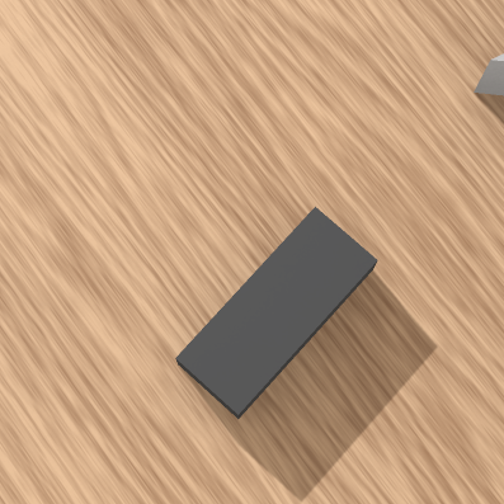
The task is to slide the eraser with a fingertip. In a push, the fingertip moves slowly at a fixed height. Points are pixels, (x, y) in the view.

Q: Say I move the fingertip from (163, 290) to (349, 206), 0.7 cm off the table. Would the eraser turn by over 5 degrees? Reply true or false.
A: true
